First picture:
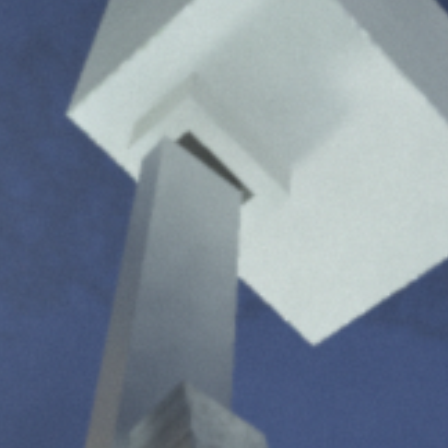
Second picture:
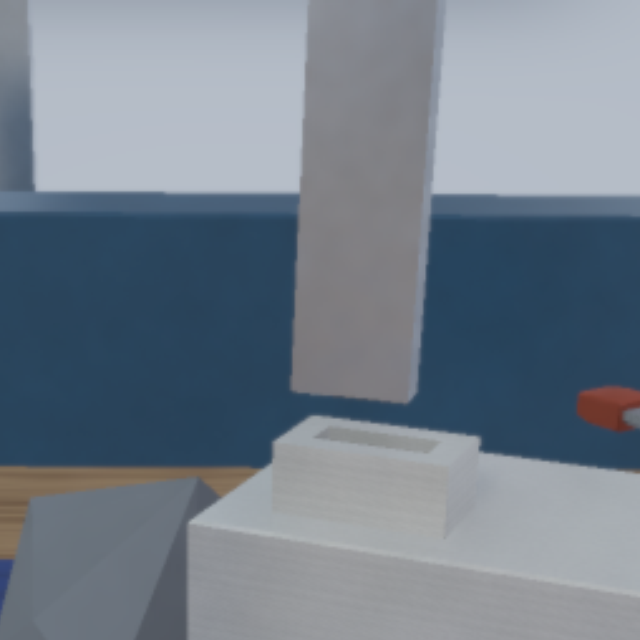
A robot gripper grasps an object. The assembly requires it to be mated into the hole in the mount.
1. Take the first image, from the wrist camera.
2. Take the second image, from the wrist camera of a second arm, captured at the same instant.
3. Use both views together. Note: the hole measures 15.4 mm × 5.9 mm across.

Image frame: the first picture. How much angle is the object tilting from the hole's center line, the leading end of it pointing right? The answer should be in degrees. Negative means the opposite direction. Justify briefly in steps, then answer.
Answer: Leading end at (192, 175)
50 mm back along its center line: (166, 382)
If it were straight, that would be at (157, 383)
The difference has a component of 9.3 px right
At about 8.51 px/mm, that's 9.3 / 8.51 = 1.1 mm
Its tail end leans asin(1.1 / 50) = 1° that way, so its leading end points left
Answer: -1

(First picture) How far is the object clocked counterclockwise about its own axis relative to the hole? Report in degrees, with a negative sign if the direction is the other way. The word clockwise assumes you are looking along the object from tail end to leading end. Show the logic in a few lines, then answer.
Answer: Across its leading end, its midline runs from (153, 146) to (229, 203)
Matched to the hole, that would run from (157, 142) to (225, 207)
So it's rolled about 7° counterclockwise
Answer: 7

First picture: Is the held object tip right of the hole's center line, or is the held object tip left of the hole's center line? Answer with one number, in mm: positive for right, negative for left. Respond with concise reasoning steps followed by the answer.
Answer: Leading end at (192, 175), hole at (209, 173)
Gap along the axis ≈ 5.6 mm
Pushed straight in, it lands at (195, 157)
Its miss has a component of 16.2 px left
Scale that way ≈ 6.39 px/mm
Offset = 16.2 / 6.39 = 2.5 mm
Answer: -2.5

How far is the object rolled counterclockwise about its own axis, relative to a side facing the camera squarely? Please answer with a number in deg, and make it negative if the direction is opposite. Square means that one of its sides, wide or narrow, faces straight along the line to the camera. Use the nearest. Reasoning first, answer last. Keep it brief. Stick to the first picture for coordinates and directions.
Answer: Across its leading end, its midline runs from (153, 146) to (229, 203)
Square to the camera, that would run from (142, 169) to (241, 181)
So it's rolled about 34° clockwise
Answer: -34

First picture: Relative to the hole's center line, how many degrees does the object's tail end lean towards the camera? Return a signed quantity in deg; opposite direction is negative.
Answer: 0

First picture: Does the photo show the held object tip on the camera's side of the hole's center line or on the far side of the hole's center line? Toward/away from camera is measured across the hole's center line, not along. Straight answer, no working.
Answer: camera's side

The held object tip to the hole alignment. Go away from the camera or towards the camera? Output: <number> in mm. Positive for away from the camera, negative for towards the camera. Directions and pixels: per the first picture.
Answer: 2.4
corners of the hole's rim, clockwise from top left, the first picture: (161, 152), (188, 129), (255, 195), (228, 216)
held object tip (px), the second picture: (353, 393)
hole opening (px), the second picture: (377, 439)
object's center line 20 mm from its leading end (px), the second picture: (363, 233)
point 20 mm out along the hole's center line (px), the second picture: (384, 282)
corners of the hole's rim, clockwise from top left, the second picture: (312, 437), (329, 426), (442, 441), (428, 453)
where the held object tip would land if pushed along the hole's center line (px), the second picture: (352, 435)
